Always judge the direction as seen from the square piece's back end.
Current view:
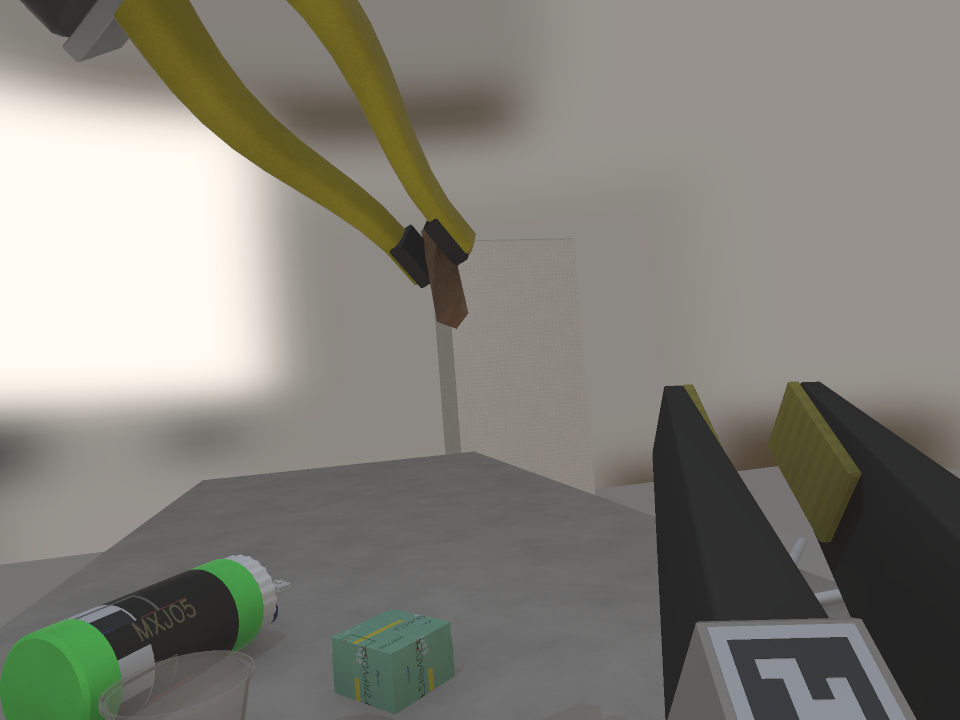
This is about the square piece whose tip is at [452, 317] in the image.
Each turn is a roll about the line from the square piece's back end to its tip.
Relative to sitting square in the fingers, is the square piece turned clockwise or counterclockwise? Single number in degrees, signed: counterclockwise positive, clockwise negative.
-19
